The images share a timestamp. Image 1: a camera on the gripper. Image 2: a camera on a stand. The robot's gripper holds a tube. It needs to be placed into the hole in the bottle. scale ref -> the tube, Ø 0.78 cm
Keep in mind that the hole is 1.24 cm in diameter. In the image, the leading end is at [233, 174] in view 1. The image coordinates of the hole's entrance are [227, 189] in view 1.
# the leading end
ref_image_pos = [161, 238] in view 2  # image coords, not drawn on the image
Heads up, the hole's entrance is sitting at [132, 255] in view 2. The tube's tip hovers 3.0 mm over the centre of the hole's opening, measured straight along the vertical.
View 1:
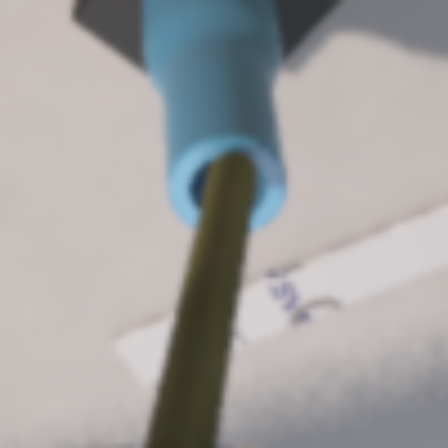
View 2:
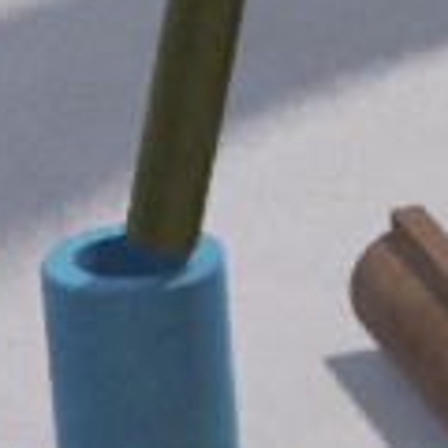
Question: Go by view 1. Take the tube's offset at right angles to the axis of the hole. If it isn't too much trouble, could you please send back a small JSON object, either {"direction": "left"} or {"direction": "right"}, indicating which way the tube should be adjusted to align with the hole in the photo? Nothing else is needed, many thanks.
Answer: {"direction": "left"}

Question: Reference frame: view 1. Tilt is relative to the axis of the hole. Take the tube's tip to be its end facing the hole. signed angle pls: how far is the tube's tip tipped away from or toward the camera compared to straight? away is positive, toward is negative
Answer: +12°

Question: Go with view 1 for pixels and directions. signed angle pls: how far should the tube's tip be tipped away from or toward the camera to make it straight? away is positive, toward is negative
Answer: -12°

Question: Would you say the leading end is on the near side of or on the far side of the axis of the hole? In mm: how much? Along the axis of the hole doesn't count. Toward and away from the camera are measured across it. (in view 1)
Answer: 4.5 mm to the near side

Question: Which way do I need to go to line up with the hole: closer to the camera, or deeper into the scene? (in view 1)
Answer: Deeper into the scene.

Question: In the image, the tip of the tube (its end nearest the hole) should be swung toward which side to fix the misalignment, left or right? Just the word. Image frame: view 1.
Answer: left

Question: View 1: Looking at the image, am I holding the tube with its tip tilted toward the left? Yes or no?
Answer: No
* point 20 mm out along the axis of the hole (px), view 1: [236, 264]
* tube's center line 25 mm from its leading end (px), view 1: [221, 239]
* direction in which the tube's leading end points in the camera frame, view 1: [0.00, -0.53, 0.85]
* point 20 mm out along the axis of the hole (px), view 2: [117, 72]
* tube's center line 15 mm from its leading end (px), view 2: [186, 102]
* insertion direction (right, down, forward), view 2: [0.05, 0.93, 0.36]
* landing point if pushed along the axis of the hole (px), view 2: [163, 265]
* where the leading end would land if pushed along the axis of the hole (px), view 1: [232, 164]
